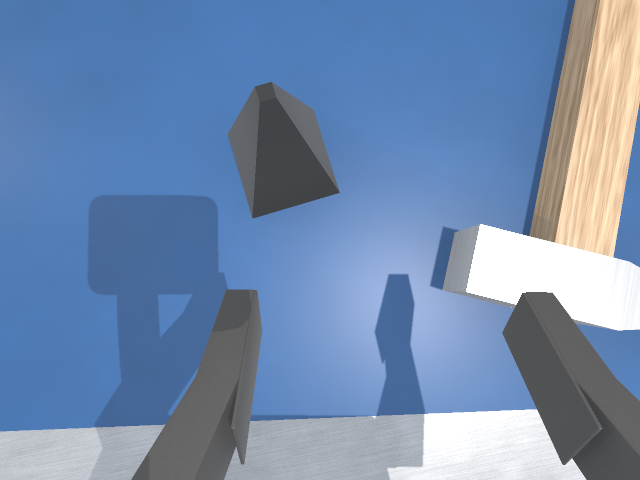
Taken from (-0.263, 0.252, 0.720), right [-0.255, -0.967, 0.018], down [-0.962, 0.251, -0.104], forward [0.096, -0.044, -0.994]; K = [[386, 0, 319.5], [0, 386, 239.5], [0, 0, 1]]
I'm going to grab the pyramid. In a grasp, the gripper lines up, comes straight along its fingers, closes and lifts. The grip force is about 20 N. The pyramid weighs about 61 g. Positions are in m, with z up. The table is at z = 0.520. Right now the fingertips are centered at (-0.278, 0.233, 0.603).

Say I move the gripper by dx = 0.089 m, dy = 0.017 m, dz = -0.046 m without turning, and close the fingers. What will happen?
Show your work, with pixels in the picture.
Open fingertips: (187, 114) and (360, 117)
Their height above the table: 0.037 m
Way in: clear.
The fingers overlap it by 0.033 m from their tips.
Width at the pads: 0.033 m
Once gripped, the pads press on it about 20° from head-on.
Weight: about 61 g
Center of mass: (280, 149)
The pads can hold that.
Answer: It's held firmly, and lifts cleanly.

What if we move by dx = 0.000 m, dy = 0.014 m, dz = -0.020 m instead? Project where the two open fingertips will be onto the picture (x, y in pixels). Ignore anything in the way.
(228, 317) and (444, 318)
